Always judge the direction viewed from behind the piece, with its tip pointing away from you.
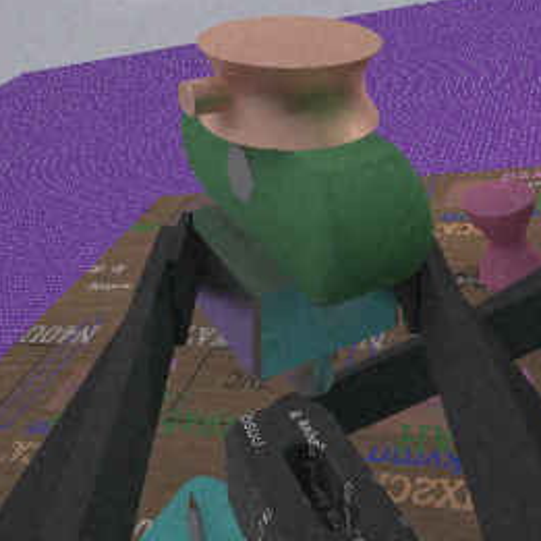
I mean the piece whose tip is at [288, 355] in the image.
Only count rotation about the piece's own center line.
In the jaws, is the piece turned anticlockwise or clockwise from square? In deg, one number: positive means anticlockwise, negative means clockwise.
28
